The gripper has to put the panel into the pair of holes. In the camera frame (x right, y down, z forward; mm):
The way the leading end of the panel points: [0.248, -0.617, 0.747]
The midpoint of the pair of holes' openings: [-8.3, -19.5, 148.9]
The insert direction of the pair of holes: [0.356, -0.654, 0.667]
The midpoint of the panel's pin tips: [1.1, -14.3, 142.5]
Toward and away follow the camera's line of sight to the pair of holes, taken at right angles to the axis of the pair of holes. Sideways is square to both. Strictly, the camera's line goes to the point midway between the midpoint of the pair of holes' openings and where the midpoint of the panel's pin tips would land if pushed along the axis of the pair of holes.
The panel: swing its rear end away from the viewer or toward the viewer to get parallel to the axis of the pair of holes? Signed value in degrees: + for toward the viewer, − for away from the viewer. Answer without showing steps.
-7

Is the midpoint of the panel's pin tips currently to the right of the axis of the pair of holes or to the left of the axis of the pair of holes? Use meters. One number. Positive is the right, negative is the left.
0.0101

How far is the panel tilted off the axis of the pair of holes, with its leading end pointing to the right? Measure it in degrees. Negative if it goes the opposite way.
-4

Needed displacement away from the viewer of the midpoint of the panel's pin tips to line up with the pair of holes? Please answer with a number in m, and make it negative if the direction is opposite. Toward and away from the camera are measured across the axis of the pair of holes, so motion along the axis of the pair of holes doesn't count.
0.0059
